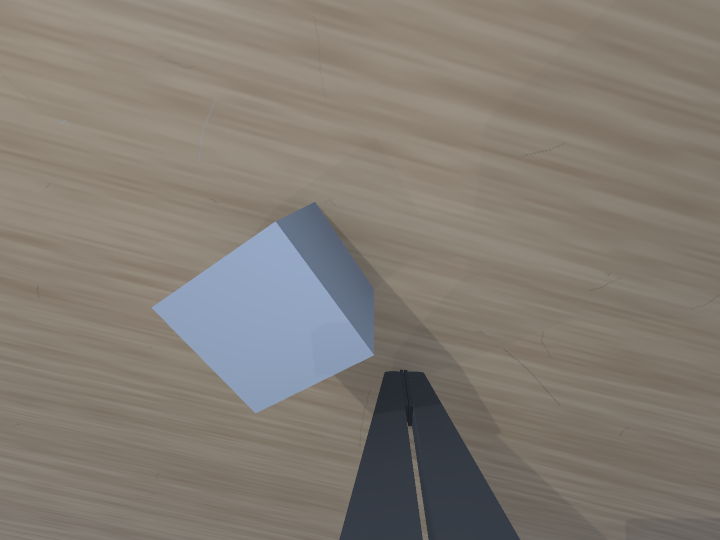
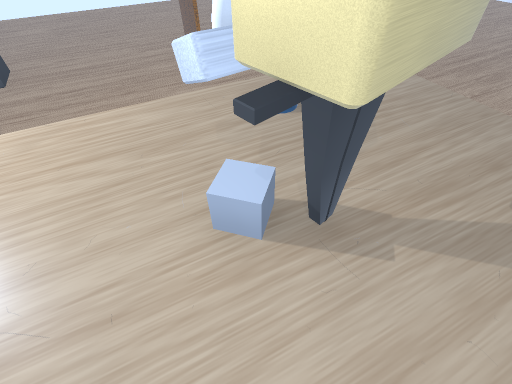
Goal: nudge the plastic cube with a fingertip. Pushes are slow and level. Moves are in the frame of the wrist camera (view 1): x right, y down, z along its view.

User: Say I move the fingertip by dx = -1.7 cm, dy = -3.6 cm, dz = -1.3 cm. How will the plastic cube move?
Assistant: It slides, and turns counterclockwise by about 20° (seen from above).

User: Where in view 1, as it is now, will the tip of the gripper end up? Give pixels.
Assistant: [357, 282]

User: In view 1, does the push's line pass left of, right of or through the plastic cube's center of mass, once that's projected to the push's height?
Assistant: Right of it

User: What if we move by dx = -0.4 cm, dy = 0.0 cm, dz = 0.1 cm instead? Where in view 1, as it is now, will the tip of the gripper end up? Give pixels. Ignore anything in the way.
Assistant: [390, 378]
